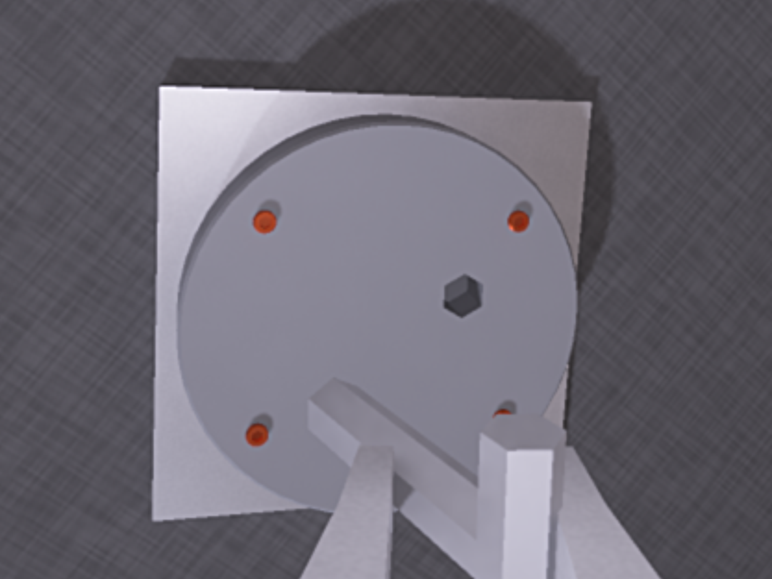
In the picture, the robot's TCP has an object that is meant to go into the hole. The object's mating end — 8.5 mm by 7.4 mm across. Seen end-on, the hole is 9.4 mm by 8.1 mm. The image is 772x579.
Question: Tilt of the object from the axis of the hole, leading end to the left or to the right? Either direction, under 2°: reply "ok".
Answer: Left

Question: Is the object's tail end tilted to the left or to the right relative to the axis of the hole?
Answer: Right

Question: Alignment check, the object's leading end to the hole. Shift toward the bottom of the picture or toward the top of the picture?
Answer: Down

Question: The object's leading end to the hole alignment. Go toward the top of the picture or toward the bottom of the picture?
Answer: Down

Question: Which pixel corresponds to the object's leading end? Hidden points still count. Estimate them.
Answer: (331, 405)

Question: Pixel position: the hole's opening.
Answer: (463, 296)

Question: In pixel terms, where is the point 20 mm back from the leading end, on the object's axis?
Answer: (412, 472)

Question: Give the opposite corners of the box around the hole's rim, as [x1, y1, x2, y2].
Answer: [443, 275, 483, 317]

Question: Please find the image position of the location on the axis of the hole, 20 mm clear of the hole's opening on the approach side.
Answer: (495, 330)

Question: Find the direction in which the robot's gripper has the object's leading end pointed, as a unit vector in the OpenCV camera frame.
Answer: [-0.56, -0.17, 0.81]

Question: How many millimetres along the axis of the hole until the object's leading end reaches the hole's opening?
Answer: 55.0 mm

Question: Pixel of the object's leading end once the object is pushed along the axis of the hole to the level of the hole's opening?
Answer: (285, 282)
